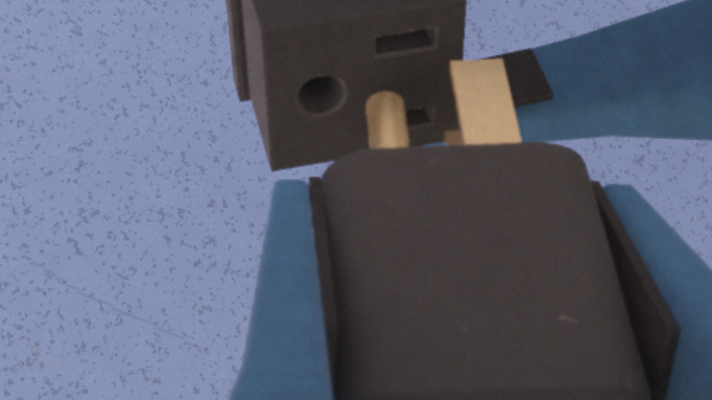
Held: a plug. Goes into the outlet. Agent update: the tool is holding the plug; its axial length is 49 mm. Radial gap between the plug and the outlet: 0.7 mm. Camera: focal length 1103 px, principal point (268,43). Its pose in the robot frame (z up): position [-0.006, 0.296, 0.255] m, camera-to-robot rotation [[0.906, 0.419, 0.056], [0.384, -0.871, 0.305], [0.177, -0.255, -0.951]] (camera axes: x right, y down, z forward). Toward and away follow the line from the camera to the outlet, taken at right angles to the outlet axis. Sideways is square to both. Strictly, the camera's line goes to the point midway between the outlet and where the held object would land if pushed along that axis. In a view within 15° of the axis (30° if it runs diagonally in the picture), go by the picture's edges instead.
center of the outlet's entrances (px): (366,89)
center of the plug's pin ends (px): (431,99)
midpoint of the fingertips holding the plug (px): (449,218)
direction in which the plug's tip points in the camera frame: [-0.01, -0.69, 0.73]
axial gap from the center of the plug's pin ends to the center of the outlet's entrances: 3.2 mm
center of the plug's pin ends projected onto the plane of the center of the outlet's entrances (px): (423,84)
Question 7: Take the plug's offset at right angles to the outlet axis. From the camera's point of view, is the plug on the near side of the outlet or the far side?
The far side.
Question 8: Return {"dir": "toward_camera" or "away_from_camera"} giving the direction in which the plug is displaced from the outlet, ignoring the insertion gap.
{"dir": "away_from_camera"}
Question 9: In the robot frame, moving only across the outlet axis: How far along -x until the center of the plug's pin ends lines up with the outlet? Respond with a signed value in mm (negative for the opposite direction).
6.6
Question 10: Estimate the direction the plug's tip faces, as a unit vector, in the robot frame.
[-0.25, 0.82, -0.52]
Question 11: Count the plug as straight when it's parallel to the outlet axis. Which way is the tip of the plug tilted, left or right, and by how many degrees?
Right, 13 degrees
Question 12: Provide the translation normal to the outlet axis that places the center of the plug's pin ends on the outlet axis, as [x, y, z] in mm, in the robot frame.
[-6.6, -3.8, -0.2]
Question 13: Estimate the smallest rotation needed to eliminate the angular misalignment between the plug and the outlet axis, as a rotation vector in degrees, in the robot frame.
[-10, 1, 7]
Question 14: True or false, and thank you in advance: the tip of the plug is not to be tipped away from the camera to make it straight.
False
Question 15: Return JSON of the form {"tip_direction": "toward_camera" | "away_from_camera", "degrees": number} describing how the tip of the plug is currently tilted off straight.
{"tip_direction": "toward_camera", "degrees": 3}
